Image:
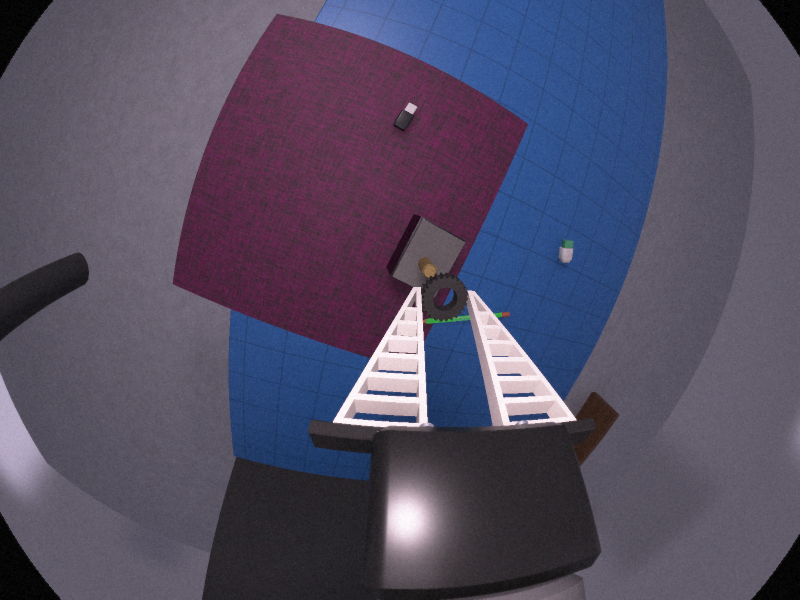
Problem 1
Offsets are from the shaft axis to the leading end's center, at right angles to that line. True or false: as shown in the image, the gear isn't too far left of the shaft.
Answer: False
